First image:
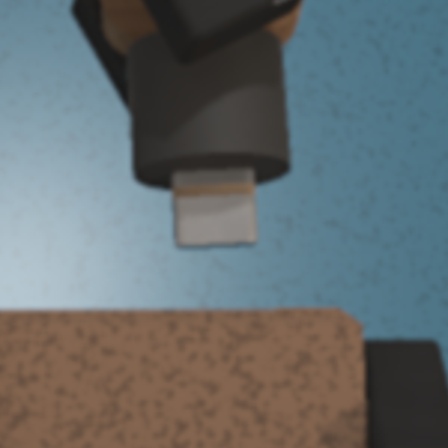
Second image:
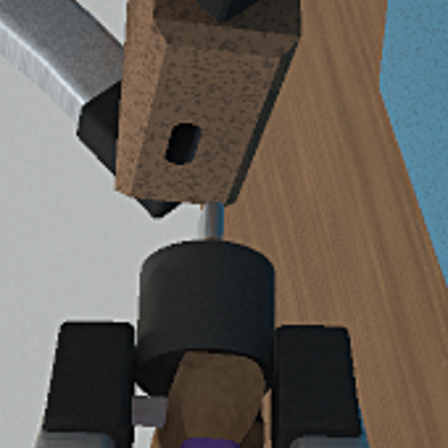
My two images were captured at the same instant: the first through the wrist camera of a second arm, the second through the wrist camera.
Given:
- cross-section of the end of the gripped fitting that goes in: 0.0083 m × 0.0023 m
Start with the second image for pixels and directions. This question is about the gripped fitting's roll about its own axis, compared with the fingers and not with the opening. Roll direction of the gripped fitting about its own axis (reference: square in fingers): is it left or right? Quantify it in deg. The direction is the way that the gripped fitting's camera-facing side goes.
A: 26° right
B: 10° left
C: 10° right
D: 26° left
C
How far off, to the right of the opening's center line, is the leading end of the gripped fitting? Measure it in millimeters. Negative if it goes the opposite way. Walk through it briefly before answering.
Tip at (209, 218), opening at (183, 144)
Gap along the axis ≈ 7.7 mm
Pushed straight in, it lands at (210, 161)
Its miss has a component of 28.3 px right
Scale that way ≈ 8.59 px/mm
Offset = 28.3 / 8.59 = 3.3 mm
Answer: 3.3
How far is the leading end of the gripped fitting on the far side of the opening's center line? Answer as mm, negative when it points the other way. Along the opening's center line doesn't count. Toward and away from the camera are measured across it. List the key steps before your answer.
The second image: tip at (209, 218), opening at (183, 144)
The first image: tip at (216, 246), opening at (186, 317)
Let g be the gap along the axis, d the offset away from the second image's camera, and s the offset to the right in the second image
s ≈ 3.3 mm
In the second image it looks 8.4 mm out along the axis: 0.86 g + 0.52 d - 0.01 s = 8.4
In the first image it looks 3.0 mm across the axis (right is positive): 0.98 d - 0.17 s = 3.0
Solving: g = 7.6 mm, d = 3.6 mm
Answer: 3.6
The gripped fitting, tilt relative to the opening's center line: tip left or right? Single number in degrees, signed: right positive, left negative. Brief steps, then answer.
Tip at (209, 218)
20 mm back along its center line: (205, 377)
If it were straight, that would be at (204, 380)
The difference has a component of 0.6 px right
At about 9.29 px/mm, that's 0.6 / 9.29 = 0.1 mm
Its rear end leans asin(0.1 / 20) = 0° that way
Answer: 0
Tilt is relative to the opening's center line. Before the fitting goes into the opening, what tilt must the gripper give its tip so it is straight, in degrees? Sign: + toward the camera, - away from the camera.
+3°
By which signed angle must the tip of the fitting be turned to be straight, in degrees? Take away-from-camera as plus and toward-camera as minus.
-3°
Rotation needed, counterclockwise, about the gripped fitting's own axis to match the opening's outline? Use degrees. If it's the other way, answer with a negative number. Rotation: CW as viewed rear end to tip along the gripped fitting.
1
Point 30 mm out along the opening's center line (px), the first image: (185, 16)
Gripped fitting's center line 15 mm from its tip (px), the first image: (207, 99)
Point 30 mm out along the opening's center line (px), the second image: (173, 388)
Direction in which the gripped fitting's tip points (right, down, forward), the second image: [0.01, -0.86, 0.51]
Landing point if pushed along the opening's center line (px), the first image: (217, 323)
